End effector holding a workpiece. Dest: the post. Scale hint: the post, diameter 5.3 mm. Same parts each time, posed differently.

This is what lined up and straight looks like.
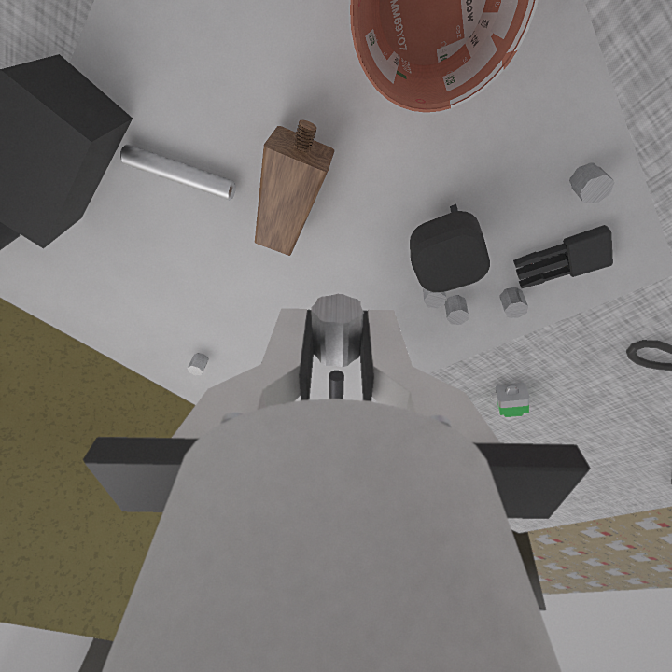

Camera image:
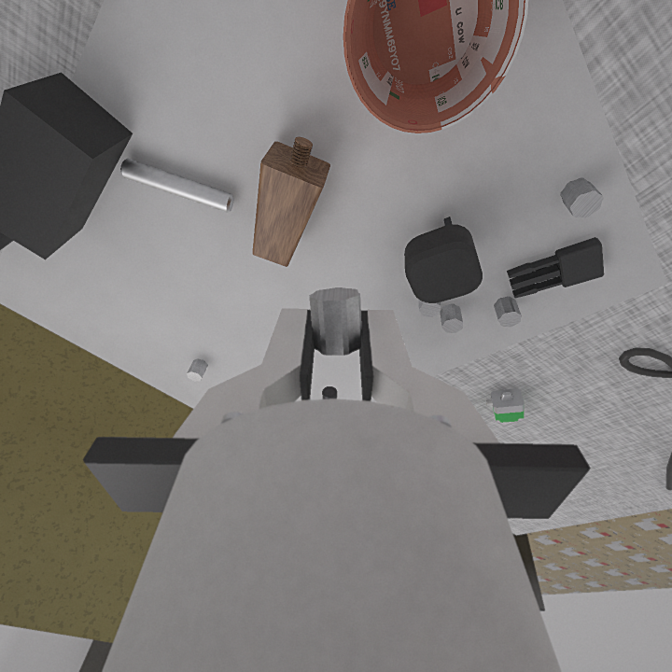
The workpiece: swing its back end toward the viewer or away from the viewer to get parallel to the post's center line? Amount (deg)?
18 deg toward

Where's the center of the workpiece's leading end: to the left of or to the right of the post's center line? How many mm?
2.8 mm right

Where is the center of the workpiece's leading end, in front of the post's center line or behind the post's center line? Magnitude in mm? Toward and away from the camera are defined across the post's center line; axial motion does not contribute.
0.3 mm in front

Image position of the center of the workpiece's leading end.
[338, 346]
